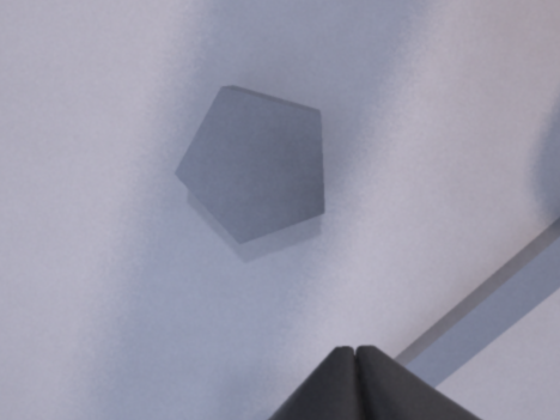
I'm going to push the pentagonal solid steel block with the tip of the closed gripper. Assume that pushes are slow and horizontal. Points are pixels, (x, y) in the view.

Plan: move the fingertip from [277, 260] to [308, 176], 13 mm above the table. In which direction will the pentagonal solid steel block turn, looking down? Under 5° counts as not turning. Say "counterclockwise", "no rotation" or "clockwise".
counterclockwise
